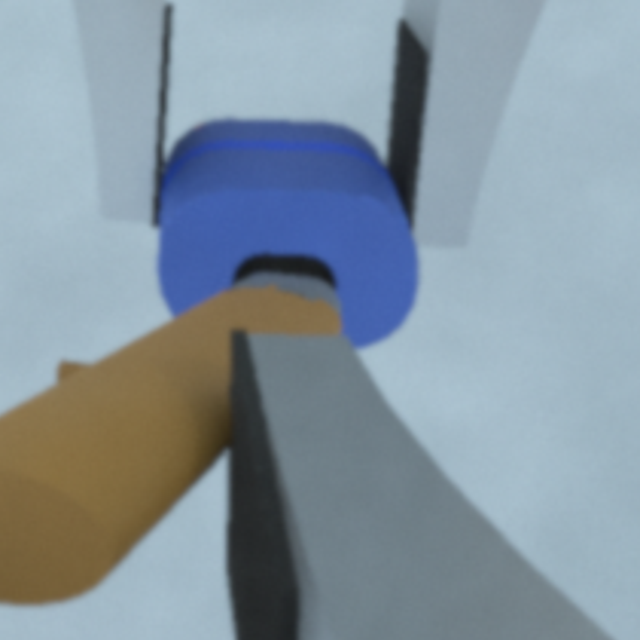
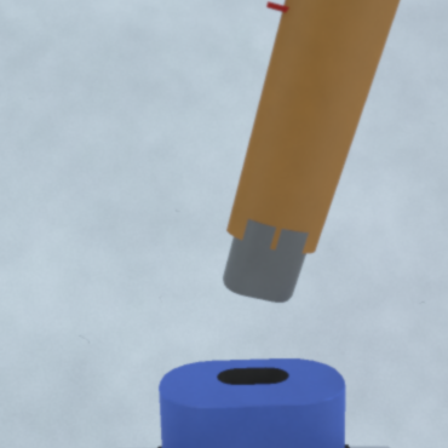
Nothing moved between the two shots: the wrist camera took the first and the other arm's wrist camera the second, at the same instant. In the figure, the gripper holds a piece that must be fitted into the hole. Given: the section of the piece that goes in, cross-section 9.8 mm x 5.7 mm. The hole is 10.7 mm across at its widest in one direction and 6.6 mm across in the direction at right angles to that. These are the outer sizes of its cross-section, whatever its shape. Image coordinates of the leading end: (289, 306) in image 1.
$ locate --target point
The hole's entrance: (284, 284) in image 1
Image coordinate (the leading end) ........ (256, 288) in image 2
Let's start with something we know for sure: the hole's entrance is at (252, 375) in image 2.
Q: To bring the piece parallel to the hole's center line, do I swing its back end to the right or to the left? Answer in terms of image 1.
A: Right
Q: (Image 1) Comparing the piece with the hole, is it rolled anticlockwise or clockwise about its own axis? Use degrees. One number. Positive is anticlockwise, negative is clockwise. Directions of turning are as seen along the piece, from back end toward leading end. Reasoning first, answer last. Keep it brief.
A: Across its leading end, its midline runs from (287, 336) to (290, 276)
Matched to the hole, that would run from (287, 336) to (290, 276)
So it's rolled about 0°
Answer: 0
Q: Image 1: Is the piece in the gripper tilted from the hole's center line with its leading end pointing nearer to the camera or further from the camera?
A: Further
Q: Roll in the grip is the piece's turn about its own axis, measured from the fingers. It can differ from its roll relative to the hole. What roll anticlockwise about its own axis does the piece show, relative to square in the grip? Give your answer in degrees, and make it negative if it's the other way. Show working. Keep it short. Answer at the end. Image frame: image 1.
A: Across its leading end, its midline runs from (287, 336) to (290, 276)
Square in the fingers, that would run from (289, 336) to (288, 276)
So it's rolled about 3° clockwise
Answer: -3
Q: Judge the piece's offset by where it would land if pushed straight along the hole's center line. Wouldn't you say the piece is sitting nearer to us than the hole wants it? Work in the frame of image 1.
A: Yes
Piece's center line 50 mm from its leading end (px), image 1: (135, 421)
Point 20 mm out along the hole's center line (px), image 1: (298, 377)
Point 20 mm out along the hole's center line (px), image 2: (250, 241)
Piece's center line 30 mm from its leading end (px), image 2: (324, 60)
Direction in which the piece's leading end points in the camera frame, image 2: [-0.24, 0.87, 0.43]
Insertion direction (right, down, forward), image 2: [0.02, 0.98, 0.19]
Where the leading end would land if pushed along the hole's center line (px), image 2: (258, 386)
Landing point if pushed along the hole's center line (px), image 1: (280, 247)
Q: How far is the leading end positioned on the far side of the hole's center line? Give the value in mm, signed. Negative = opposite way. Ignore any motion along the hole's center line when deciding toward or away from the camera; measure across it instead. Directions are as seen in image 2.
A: -3.9
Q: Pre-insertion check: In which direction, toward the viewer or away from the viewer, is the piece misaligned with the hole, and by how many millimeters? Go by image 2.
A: Toward the viewer, 3.9 mm
